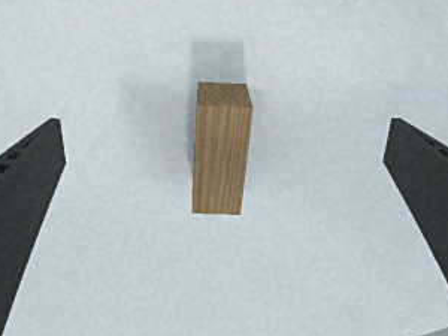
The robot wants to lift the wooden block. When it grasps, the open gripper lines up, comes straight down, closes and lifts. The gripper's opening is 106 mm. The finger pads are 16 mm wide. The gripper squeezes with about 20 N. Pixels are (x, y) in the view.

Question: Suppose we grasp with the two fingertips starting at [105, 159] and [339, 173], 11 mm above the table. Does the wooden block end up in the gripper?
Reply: Yes
